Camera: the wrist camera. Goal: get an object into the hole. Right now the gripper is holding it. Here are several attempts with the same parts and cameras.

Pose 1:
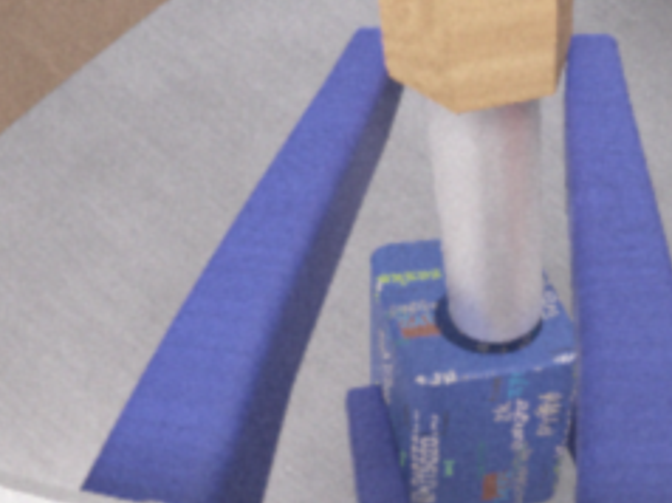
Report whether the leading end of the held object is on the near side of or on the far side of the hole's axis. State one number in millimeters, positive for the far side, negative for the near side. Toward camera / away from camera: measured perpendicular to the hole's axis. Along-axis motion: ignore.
-2.2
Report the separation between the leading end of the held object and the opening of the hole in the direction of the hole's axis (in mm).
4.0 mm

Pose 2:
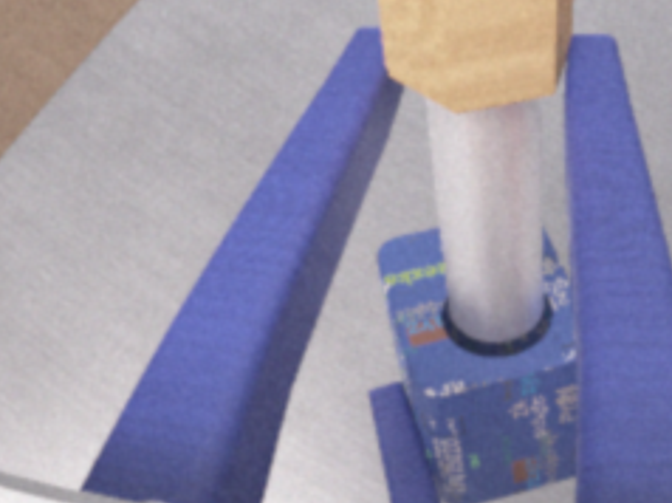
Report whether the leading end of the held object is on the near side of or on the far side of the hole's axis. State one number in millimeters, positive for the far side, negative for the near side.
0.5
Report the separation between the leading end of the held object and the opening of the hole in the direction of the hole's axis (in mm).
0.2 mm

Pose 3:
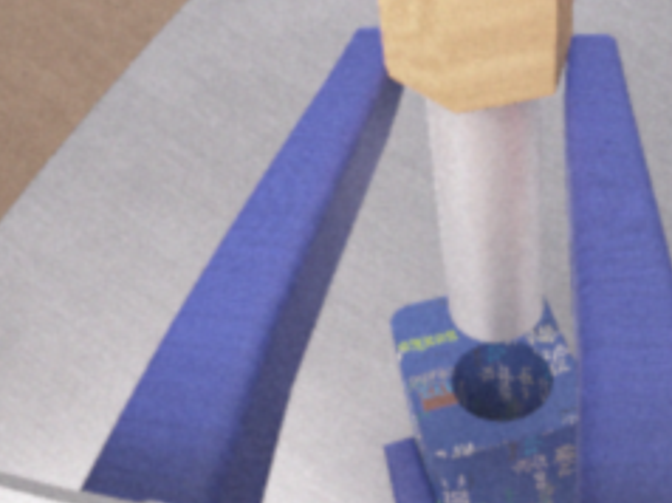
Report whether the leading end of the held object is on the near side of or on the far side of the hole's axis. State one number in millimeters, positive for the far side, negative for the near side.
0.0
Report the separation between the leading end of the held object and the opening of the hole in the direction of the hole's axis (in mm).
26.1 mm

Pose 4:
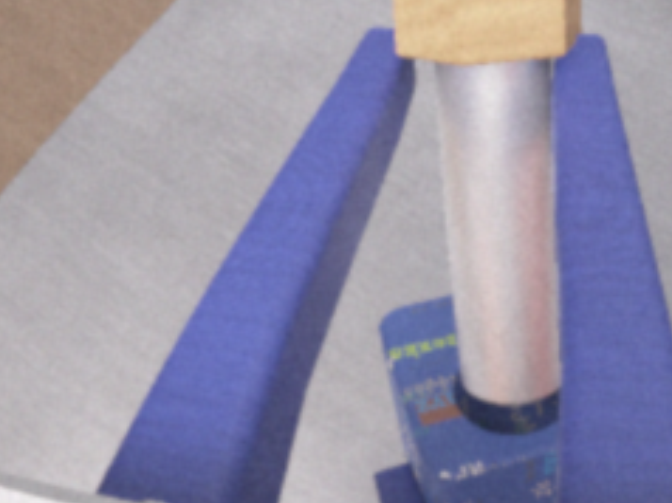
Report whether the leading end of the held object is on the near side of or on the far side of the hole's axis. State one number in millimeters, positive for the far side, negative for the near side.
-2.6
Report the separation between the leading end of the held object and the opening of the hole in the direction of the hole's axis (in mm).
4.4 mm

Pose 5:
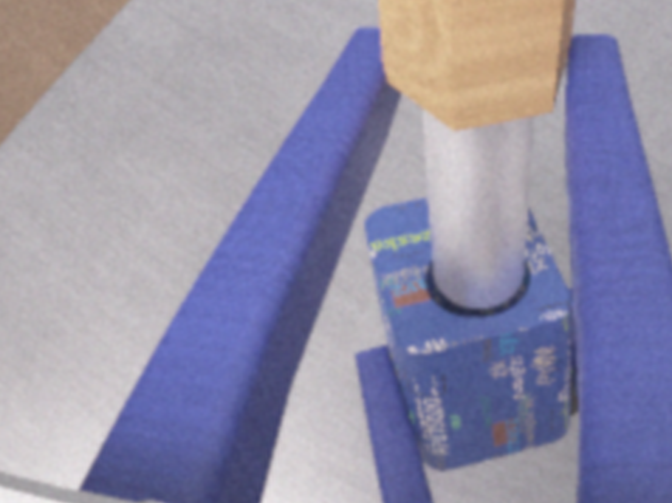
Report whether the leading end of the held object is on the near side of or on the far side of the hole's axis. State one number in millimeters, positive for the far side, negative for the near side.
-0.6
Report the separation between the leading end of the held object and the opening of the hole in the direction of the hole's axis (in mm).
1.7 mm

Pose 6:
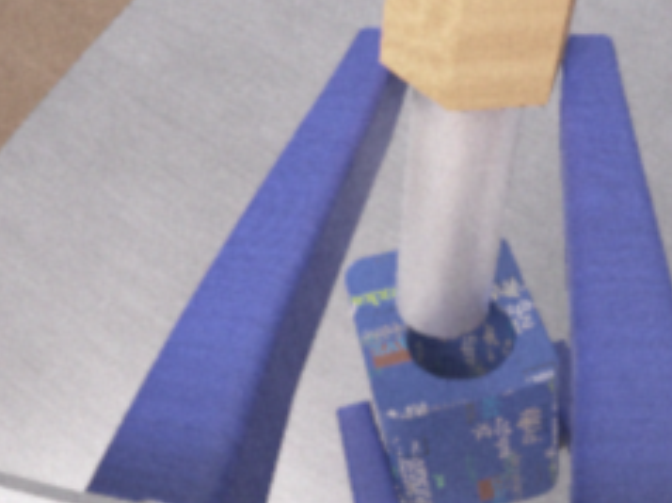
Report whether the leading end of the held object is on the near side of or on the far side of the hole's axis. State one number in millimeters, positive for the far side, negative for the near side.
4.4
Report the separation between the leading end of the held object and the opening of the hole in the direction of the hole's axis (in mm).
5.7 mm

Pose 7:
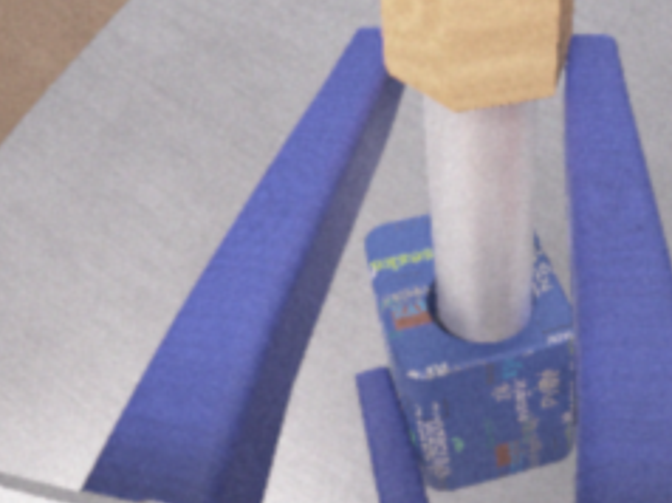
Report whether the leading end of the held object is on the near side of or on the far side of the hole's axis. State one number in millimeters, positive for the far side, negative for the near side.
-5.0
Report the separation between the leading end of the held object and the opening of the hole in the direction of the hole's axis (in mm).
1.1 mm
